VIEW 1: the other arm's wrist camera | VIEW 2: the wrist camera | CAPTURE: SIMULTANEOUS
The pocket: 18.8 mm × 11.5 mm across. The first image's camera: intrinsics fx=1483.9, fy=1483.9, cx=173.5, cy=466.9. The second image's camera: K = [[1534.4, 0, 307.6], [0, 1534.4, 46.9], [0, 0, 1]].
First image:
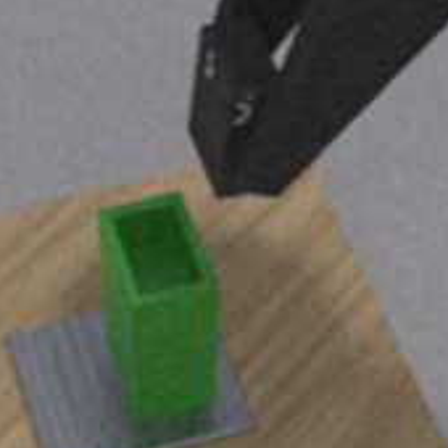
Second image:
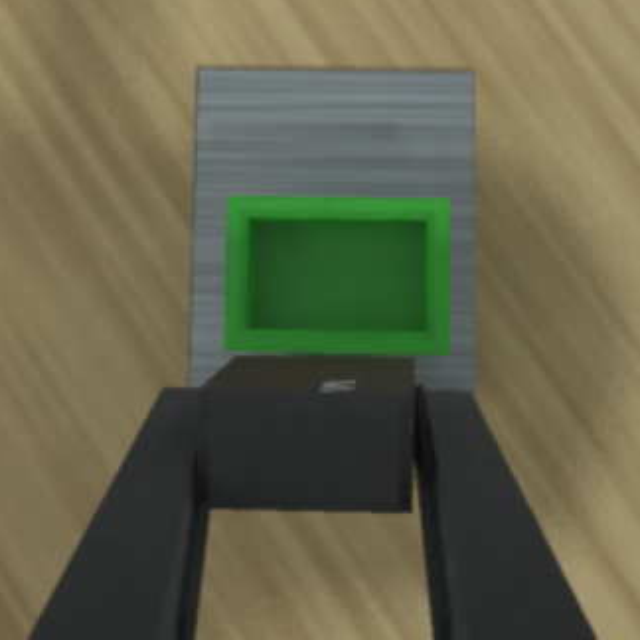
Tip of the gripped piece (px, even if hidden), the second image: (324, 405)
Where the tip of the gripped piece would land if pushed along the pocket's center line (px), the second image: (329, 396)
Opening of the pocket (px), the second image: (337, 274)
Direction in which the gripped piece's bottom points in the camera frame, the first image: [-0.09, 0.52, 0.85]
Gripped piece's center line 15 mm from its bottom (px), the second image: (313, 431)
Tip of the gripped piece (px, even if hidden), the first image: (225, 163)
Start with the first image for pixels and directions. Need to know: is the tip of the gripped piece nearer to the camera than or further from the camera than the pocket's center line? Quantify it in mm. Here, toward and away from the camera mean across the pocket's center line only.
3.0 mm further
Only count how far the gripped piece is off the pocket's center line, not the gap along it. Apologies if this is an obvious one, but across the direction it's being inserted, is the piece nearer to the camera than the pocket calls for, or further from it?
further
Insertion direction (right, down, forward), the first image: [0.01, 0.53, 0.85]
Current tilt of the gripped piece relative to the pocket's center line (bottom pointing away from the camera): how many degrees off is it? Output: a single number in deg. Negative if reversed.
1
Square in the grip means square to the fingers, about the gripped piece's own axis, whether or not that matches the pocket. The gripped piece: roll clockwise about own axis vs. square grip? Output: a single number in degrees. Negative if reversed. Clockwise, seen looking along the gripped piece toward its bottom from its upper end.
0
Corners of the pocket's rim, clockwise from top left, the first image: (111, 214), (172, 199), (203, 277), (140, 292)
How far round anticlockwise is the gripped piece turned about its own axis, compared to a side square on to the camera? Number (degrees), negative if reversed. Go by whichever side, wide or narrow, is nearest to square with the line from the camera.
25
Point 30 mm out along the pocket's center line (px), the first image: (152, 122)
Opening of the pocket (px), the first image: (156, 245)
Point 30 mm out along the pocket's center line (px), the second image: (331, 262)
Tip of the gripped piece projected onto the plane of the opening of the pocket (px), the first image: (224, 232)
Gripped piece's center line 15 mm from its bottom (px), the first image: (236, 99)
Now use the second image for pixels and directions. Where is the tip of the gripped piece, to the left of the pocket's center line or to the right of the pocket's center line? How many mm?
0.9 mm left
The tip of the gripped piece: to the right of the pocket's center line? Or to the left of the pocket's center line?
Left
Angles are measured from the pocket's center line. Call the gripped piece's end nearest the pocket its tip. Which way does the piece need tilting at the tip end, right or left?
Left
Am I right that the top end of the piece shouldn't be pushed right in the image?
No
